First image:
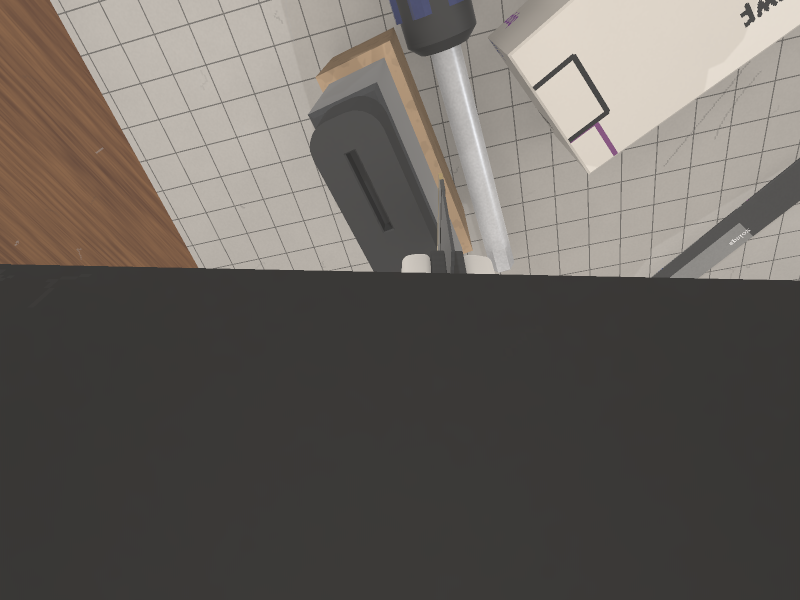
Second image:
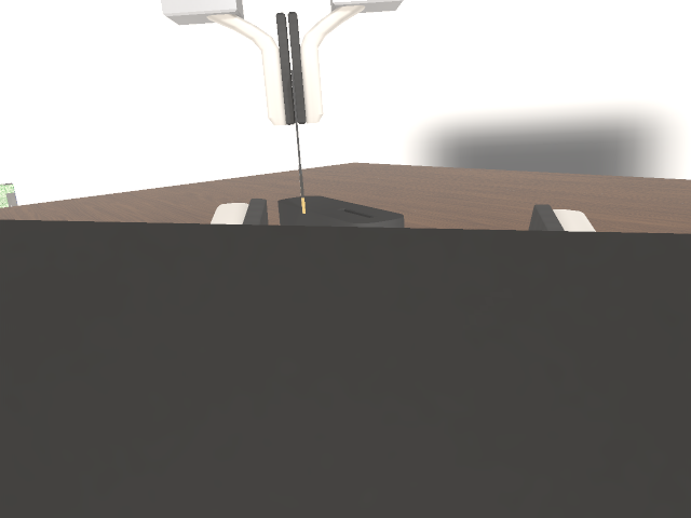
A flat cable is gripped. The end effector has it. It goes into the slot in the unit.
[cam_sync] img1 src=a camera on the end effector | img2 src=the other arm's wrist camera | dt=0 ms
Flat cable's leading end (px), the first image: (439, 214)
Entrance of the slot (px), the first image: (370, 193)
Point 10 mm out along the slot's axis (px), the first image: (366, 215)
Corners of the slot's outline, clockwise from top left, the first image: (345, 154), (354, 150), (392, 229), (384, 232)
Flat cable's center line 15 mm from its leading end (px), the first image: (443, 245)
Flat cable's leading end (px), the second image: (303, 206)
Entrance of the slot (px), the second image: (356, 212)
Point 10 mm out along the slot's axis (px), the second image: (353, 174)
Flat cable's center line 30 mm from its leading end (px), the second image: (293, 89)
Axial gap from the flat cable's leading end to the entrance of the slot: 2.2 mm
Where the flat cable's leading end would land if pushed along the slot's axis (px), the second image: (304, 214)
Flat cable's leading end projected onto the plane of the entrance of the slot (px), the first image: (439, 209)
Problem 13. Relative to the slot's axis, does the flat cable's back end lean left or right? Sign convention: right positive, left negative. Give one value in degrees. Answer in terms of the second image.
1
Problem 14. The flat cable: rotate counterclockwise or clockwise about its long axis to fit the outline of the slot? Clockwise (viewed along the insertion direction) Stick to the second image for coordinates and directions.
Counterclockwise
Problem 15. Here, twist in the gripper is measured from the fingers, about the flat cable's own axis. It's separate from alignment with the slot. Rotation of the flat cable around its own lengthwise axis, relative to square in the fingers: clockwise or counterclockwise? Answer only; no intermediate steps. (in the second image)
Counterclockwise
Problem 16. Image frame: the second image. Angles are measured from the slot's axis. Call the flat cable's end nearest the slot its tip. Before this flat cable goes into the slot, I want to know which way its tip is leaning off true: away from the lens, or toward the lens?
Away from the lens
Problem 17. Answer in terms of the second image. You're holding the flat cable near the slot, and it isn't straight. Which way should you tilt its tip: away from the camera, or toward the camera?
toward
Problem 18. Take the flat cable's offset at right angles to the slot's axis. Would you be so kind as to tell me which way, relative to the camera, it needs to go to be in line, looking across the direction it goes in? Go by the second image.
Toward the camera
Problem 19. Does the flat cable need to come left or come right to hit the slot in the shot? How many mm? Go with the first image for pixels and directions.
Left, 13.8 mm
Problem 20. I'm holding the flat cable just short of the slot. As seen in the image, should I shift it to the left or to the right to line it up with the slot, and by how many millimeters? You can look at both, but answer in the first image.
To the left, 13.8 mm
